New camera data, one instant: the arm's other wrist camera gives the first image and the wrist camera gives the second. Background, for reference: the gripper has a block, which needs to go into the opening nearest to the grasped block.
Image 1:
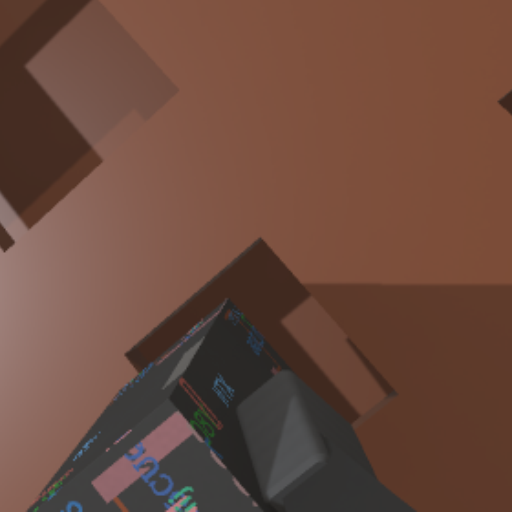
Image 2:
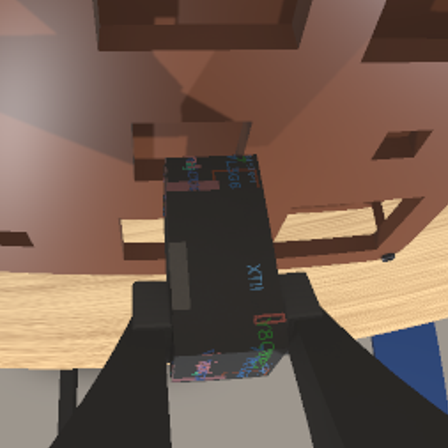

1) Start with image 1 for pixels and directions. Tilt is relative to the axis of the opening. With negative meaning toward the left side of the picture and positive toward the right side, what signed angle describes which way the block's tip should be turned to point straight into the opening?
+4°
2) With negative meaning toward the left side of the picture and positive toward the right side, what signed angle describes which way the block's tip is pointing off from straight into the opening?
-4°
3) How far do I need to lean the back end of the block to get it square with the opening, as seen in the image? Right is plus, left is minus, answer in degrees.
-4°
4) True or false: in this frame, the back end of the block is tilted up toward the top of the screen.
False
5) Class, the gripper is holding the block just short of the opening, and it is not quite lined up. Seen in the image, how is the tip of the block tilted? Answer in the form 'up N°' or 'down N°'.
up 6°
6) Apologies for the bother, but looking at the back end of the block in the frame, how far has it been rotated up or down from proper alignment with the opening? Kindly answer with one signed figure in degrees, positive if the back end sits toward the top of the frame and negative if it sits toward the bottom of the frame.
-6°
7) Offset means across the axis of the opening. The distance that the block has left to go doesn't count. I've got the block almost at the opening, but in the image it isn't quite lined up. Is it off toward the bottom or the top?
bottom
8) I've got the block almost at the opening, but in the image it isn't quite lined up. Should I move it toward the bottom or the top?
top
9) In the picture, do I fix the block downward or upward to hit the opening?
Fix it upward in the picture.
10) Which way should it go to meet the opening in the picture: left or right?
Right
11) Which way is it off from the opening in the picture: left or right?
Left
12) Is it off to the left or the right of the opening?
left
